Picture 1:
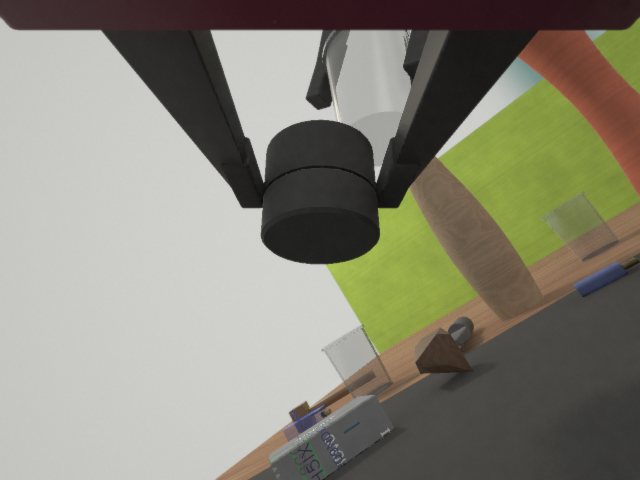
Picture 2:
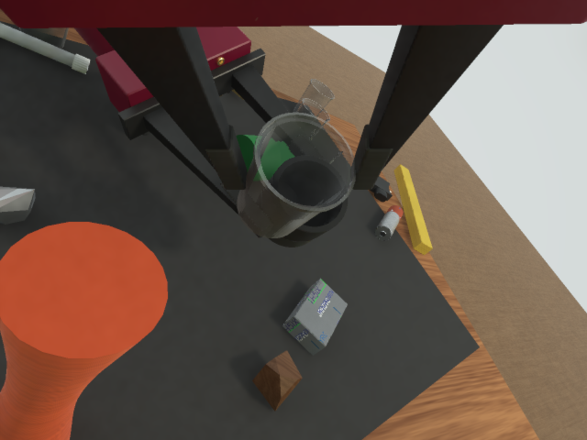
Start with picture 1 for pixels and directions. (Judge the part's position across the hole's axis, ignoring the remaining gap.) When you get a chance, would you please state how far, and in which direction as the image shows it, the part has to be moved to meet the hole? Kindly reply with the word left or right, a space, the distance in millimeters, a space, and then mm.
left 24 mm
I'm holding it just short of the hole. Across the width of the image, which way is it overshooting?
To the right.
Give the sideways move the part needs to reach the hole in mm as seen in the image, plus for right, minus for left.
-24 mm
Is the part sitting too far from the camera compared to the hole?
No
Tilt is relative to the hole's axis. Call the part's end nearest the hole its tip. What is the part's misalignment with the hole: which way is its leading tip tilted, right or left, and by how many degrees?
Right, 2.9 degrees
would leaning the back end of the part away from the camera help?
yes
